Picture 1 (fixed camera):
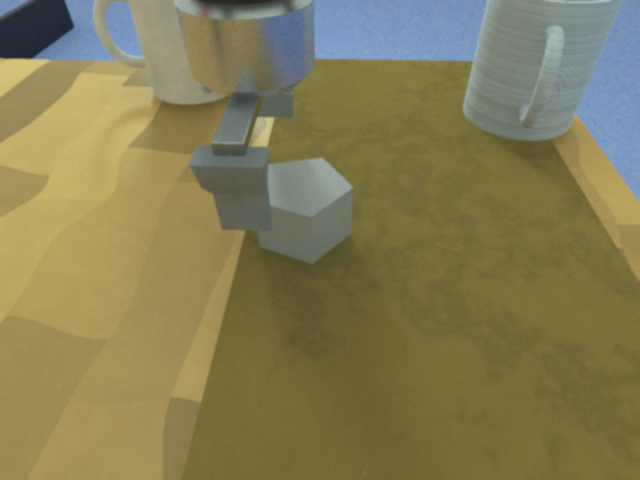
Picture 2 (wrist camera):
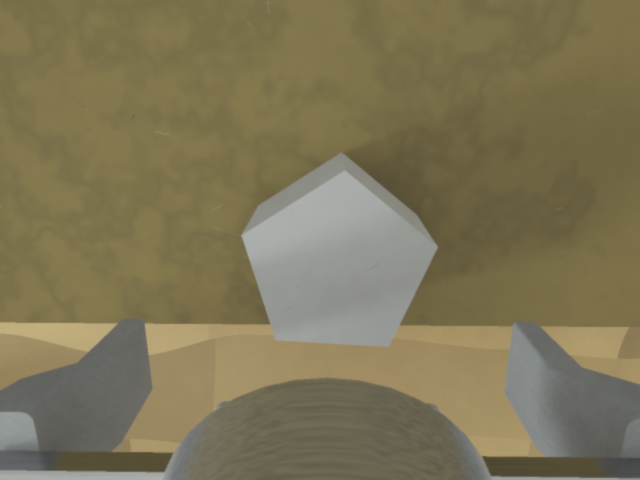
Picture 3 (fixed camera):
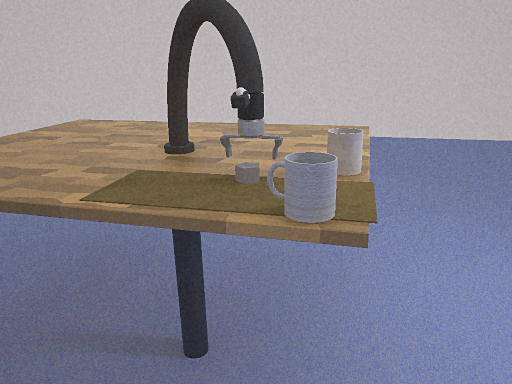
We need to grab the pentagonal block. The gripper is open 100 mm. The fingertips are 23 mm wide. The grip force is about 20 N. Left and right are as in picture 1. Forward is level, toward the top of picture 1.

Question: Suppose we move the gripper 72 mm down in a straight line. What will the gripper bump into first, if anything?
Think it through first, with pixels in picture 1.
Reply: Path of the gripper's tip: [263, 161] to [273, 254]
Height above the table: 48 mm to -25 mm
After 49 mm, a finger hits the table at [239, 287].
Answer: The table
